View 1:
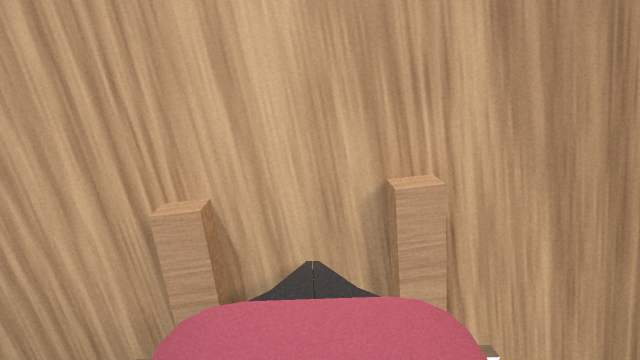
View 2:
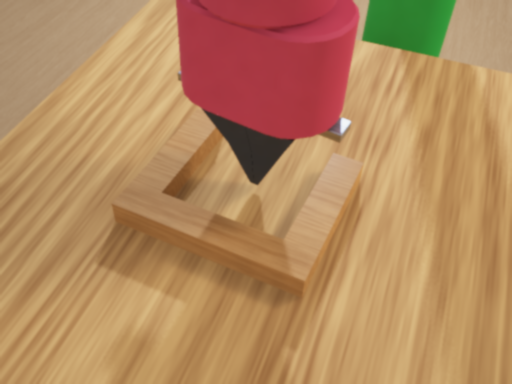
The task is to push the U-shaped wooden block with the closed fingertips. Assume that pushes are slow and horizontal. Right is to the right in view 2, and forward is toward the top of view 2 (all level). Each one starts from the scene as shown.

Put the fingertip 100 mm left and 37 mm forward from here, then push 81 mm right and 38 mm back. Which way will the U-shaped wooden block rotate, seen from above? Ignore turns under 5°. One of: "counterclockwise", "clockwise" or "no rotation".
clockwise

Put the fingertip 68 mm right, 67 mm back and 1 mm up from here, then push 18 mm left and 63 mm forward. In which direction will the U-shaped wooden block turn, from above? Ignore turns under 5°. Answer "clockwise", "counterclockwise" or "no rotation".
counterclockwise

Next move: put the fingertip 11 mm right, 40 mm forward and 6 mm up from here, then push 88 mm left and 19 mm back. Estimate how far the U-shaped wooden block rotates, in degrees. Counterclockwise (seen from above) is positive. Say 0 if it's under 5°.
28

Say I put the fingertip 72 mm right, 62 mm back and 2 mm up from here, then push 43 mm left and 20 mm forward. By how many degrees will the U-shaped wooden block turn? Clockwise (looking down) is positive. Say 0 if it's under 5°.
0

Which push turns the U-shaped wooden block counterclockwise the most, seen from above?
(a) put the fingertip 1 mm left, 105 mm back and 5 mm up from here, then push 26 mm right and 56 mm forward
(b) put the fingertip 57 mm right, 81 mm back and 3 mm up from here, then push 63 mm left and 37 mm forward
(a)

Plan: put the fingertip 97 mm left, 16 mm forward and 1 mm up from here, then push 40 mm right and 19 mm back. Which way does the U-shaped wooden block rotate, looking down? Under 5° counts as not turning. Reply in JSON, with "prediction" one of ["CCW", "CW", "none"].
{"prediction": "none"}
